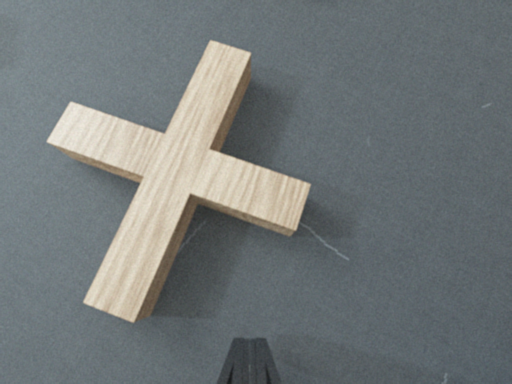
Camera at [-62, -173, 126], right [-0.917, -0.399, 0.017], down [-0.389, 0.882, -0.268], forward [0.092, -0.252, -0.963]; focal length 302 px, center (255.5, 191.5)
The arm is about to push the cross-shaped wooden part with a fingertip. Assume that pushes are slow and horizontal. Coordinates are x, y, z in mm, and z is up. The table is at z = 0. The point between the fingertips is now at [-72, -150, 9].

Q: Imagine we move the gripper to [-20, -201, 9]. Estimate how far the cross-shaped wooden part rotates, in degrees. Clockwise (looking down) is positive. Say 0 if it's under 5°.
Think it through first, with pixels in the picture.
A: The push goes from [249, 348] to [183, 168].
In the picture, it goes mostly up.
The center of mass is at [182, 170].
The push's line passes through the center of mass.
Pushing up, through the center of mass, slides it with almost no turn.
Answer: 0

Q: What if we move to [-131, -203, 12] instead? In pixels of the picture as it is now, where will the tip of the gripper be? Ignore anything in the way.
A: [453, 276]
